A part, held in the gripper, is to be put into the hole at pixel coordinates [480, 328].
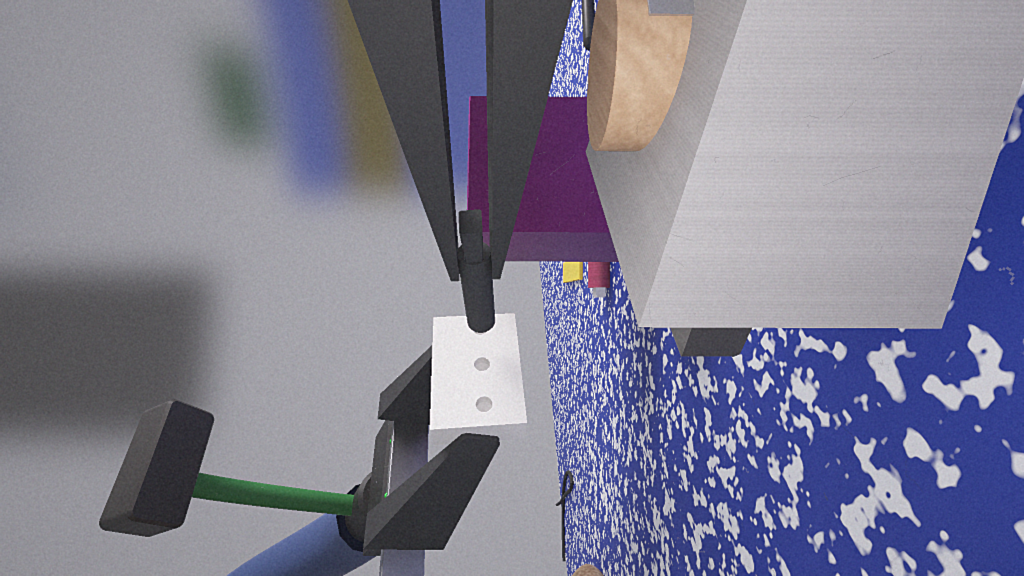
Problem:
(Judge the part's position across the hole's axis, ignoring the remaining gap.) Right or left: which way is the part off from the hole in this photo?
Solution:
It's off to the right.

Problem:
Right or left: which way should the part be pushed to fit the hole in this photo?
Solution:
It should be pushed to the left.

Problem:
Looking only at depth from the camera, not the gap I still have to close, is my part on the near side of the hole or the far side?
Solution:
It's on the near side.

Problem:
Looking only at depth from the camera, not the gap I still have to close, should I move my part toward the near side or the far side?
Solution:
Toward the far side.

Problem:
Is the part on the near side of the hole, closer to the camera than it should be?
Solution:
Yes

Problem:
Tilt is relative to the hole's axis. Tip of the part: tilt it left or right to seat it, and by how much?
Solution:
Left by 2°

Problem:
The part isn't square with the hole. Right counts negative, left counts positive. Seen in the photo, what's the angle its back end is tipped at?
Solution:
2°

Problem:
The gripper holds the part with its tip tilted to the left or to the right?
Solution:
The tip is tilted to the right.
